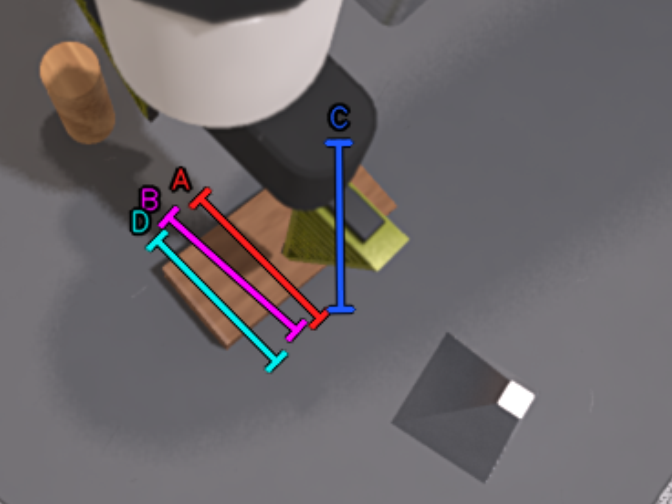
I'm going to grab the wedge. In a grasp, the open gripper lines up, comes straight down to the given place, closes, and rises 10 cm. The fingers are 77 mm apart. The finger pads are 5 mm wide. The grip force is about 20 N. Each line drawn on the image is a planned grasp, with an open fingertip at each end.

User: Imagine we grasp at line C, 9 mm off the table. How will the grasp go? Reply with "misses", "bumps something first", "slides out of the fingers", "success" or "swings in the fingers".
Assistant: slides out of the fingers
